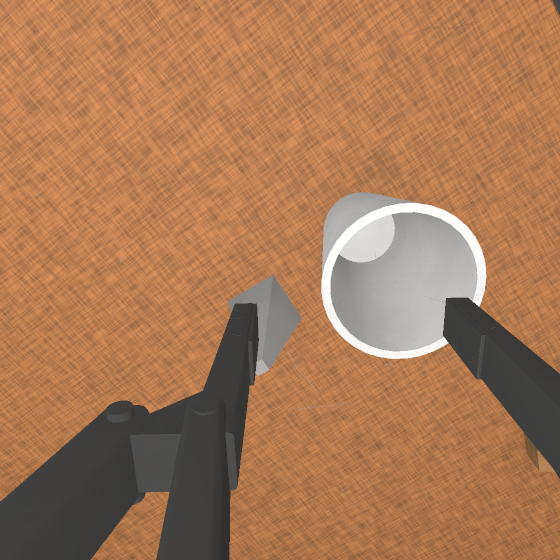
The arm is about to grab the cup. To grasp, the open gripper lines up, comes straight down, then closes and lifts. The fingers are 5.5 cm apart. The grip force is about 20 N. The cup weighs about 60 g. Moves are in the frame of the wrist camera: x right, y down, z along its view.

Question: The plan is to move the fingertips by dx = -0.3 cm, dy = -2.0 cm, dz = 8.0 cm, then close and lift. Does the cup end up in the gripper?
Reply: Yes
